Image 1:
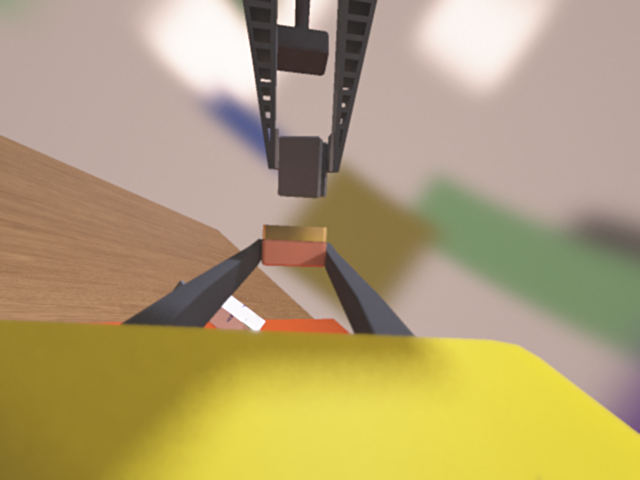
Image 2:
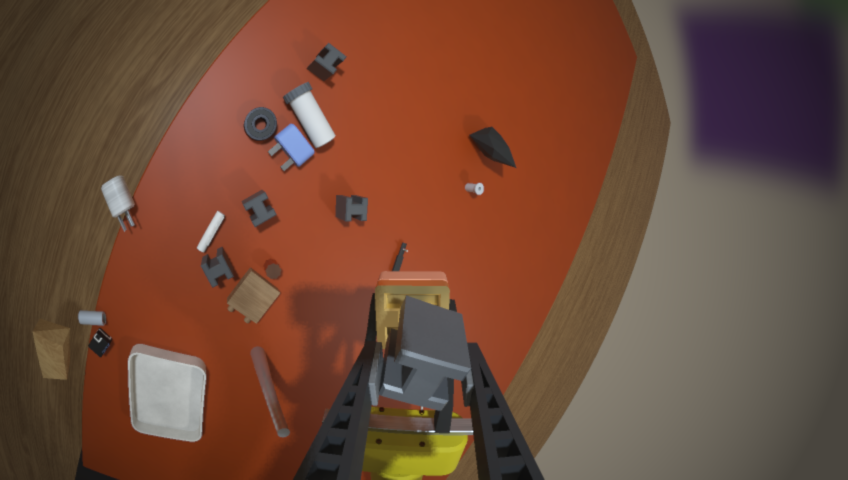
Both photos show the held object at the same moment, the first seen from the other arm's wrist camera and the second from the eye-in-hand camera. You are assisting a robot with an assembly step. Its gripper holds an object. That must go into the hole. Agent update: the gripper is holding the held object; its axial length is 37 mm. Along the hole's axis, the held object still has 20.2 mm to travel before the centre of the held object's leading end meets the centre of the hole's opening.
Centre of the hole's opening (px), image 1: (294, 226)
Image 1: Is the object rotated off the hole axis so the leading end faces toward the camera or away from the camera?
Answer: Away
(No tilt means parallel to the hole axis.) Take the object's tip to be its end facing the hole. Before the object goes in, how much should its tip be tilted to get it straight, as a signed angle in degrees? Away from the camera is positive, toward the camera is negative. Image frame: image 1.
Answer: -9°
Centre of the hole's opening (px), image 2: (412, 319)
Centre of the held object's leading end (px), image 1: (303, 197)
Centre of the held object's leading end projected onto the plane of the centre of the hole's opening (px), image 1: (301, 226)
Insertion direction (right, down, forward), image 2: [-0.02, -0.22, 0.97]
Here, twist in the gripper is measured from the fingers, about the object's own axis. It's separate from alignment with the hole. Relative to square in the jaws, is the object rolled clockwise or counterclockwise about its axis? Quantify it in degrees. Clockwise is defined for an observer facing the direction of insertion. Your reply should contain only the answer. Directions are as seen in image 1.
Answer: Clockwise, 21 deg
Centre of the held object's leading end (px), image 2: (423, 325)
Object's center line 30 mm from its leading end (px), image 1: (304, 151)
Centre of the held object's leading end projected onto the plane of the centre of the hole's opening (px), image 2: (422, 307)
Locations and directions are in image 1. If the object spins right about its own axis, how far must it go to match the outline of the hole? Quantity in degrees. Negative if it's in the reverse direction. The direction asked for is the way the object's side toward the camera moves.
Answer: 21
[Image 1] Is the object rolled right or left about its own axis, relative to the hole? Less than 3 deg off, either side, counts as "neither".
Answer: Left
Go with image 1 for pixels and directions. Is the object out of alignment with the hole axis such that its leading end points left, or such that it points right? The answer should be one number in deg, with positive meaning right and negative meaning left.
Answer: 1
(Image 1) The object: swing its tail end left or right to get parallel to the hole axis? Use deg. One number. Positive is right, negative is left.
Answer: 1
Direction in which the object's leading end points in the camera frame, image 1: [-0.05, 0.98, 0.20]
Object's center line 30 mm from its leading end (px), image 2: (422, 371)
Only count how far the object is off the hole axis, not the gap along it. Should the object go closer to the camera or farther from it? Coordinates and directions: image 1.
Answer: Closer
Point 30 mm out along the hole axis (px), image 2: (411, 349)
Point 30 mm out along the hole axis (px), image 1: (296, 180)
